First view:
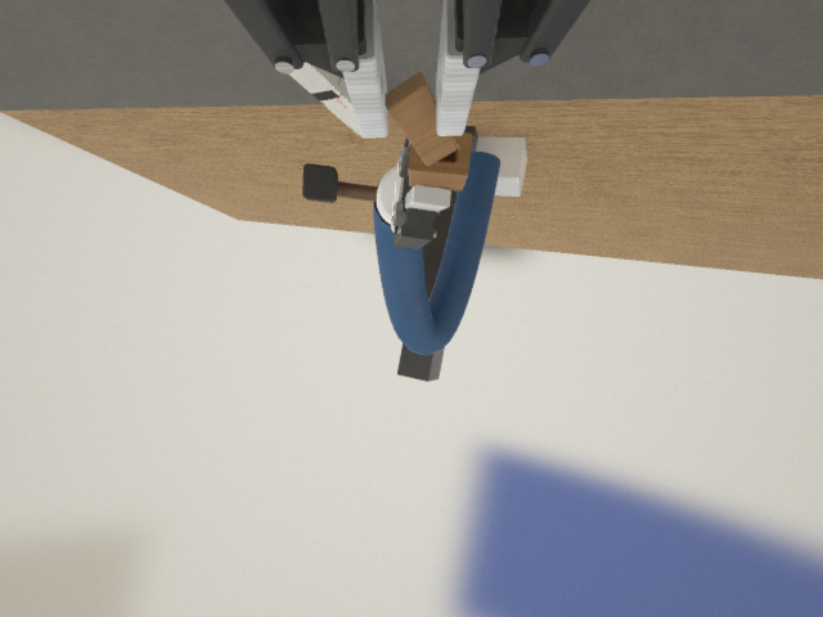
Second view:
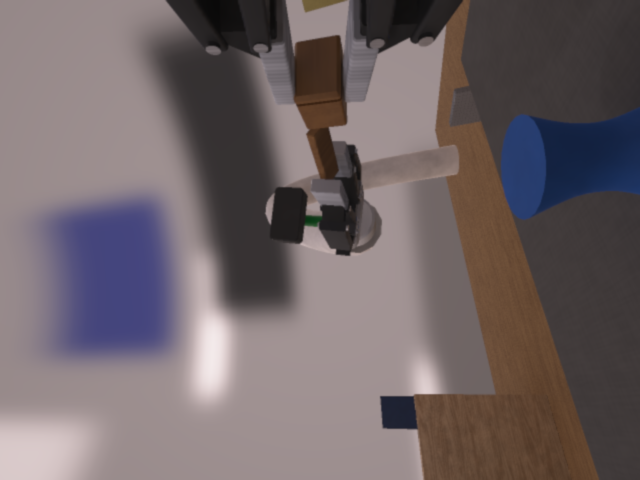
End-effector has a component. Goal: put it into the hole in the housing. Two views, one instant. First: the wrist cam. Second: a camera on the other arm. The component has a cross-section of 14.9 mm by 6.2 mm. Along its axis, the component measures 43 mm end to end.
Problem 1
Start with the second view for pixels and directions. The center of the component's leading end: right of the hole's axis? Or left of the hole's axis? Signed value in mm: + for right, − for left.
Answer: -9.6

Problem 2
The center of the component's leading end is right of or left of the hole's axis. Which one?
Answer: Left

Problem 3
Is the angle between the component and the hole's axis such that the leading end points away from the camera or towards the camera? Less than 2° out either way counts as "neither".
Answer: Away

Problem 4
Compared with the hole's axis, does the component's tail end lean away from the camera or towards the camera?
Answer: Towards

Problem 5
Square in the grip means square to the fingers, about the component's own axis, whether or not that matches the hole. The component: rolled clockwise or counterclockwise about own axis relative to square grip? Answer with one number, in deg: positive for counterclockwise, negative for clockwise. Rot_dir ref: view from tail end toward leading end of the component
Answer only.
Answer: 21

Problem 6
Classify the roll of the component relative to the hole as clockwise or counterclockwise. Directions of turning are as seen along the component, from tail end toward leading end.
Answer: Counterclockwise

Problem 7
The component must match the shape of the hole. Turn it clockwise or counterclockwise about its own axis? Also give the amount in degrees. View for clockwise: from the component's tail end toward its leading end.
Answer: Clockwise, 29°

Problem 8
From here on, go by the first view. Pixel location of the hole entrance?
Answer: (440, 151)

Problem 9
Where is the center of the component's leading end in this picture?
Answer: (440, 152)

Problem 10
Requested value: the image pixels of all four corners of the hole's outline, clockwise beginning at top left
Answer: (423, 141), (458, 144), (457, 162), (421, 158)

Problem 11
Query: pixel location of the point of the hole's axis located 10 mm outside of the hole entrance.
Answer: (441, 142)

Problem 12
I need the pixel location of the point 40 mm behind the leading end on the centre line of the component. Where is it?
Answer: (407, 96)

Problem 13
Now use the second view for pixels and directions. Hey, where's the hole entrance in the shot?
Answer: (326, 100)

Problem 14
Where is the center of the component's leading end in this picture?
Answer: (316, 126)

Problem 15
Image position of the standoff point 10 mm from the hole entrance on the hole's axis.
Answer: (330, 111)

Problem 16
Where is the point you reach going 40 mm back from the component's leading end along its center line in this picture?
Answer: (329, 173)

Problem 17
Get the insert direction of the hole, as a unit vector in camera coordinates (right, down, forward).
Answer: [-0.22, -0.15, -0.97]

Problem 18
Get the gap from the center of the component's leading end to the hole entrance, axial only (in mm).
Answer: 22.0 mm

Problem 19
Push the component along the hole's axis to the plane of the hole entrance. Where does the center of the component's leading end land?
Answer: (307, 103)

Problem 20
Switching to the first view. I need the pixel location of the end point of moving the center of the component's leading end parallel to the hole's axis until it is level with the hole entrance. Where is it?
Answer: (437, 172)
